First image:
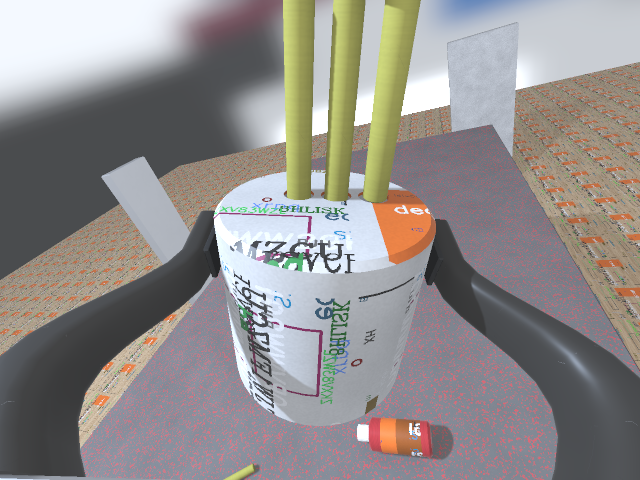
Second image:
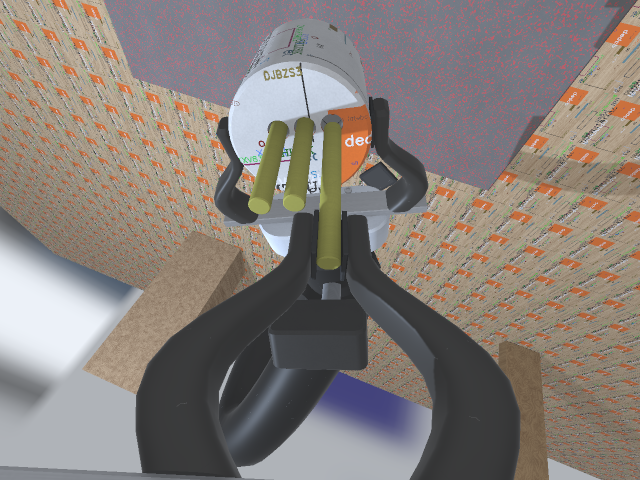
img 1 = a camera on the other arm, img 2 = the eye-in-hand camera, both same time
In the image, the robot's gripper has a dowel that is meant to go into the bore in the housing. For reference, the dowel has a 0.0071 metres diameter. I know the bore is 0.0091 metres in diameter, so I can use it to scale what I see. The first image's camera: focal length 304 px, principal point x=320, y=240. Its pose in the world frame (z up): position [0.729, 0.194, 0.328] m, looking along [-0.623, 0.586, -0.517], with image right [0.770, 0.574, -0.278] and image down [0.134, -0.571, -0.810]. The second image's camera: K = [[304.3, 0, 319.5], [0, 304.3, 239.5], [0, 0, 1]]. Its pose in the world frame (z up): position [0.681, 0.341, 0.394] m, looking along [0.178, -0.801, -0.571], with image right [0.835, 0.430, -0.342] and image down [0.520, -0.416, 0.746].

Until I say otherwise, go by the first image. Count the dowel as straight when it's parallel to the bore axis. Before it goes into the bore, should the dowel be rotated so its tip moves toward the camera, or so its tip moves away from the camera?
It should be rotated so its tip moves toward the camera.
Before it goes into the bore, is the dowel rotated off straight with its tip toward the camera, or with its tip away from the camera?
It's rotated with its tip away from the camera.
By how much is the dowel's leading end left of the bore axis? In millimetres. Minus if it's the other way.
-0.4
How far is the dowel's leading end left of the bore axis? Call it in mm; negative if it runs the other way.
-0.4
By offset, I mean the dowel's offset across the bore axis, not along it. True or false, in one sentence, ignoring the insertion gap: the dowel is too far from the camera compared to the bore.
False, it is not too far from the camera.
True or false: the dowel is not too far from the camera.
True
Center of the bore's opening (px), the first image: x=373, y=196
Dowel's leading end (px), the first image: x=374, y=197
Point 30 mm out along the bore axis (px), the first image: x=388, y=84
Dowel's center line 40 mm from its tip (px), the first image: x=398, y=33
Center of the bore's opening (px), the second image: x=331, y=124
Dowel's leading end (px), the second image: x=332, y=129
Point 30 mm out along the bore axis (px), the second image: x=330, y=168
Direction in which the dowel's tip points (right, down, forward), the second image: [0.04, -0.81, 0.58]
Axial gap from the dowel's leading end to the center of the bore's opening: 0.5 mm
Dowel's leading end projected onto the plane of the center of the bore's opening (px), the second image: x=332, y=128
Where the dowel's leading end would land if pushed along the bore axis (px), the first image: x=374, y=199
